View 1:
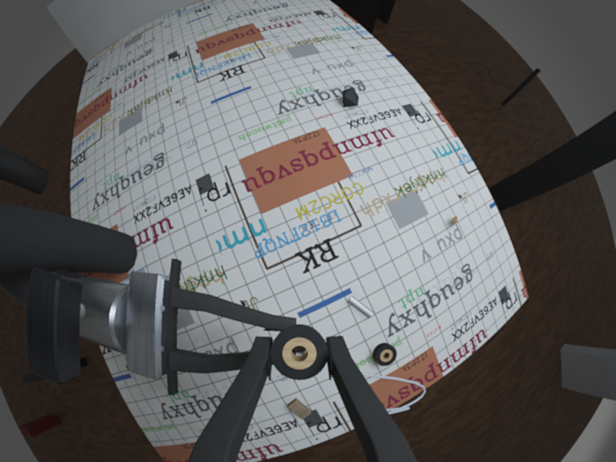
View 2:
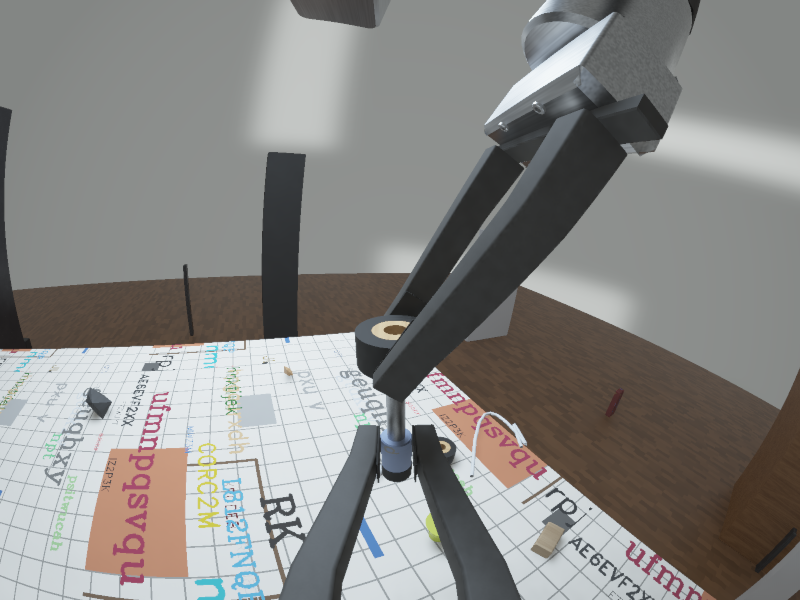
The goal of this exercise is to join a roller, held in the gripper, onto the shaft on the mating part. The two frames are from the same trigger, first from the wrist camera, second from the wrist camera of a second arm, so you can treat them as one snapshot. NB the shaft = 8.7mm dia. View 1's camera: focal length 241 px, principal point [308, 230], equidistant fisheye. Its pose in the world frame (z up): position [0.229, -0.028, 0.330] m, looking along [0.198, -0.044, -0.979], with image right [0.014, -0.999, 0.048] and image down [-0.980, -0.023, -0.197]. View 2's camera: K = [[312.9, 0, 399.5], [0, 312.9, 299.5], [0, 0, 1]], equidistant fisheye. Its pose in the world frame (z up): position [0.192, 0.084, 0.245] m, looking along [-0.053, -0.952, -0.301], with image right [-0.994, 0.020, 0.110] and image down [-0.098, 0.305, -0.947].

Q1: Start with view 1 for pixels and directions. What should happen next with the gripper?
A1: It's lined up and straight, so slide it straight on.
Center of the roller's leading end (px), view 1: [299, 349]
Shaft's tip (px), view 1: [299, 346]
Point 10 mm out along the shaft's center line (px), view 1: [299, 349]
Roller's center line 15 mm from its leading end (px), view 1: [299, 353]
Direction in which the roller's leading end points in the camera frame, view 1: [-0.04, 0.30, 0.95]
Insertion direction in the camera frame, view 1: [-0.04, 0.31, 0.95]
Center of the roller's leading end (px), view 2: [395, 362]
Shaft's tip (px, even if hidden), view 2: [395, 377]
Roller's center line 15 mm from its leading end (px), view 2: [395, 330]
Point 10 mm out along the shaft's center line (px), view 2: [395, 357]
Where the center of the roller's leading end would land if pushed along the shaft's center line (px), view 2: [395, 378]
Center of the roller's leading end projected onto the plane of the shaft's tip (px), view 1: [299, 347]
